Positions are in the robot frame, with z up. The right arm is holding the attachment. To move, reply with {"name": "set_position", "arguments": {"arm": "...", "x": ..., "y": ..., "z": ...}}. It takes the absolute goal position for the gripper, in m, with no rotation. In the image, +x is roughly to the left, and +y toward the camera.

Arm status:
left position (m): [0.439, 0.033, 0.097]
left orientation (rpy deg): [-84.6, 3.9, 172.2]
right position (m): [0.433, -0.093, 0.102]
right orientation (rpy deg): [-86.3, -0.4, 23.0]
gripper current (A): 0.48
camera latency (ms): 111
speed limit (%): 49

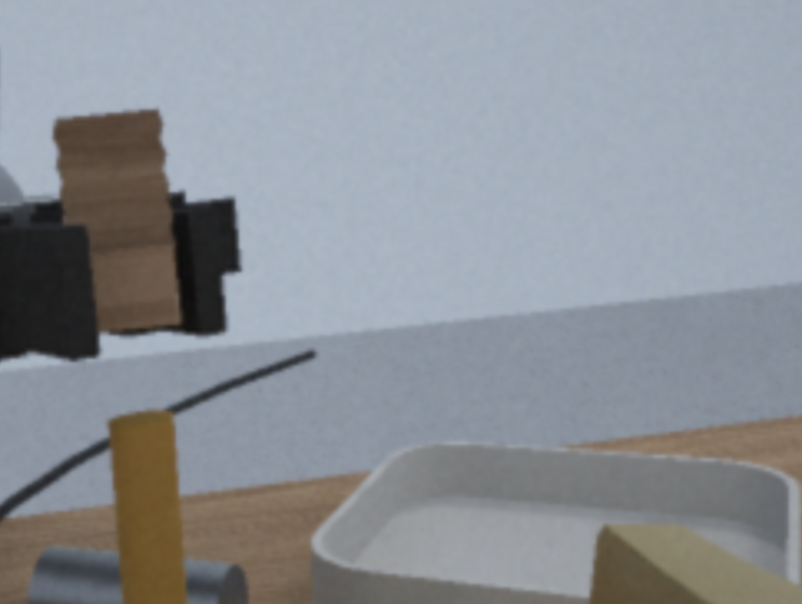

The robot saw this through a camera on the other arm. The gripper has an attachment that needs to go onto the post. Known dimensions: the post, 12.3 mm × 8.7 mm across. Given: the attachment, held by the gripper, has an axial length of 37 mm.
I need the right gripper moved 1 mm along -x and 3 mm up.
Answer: {"name": "set_position", "arguments": {"arm": "right", "x": 0.432, "y": -0.093, "z": 0.105}}
